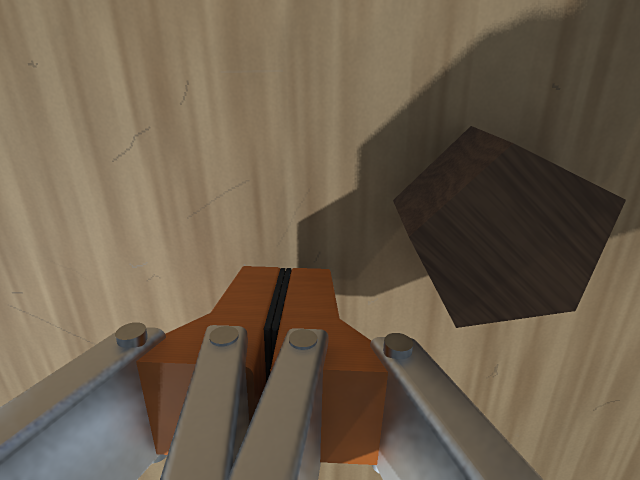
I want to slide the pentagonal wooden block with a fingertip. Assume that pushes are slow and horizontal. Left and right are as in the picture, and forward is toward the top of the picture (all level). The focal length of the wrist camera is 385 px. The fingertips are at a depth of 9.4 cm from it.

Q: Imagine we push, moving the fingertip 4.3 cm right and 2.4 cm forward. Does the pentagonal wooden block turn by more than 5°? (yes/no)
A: yes

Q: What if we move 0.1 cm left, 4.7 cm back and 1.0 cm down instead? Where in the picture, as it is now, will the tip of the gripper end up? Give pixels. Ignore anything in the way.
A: [291, 412]

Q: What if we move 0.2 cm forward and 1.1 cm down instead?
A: [291, 277]

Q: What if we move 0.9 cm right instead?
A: [324, 306]
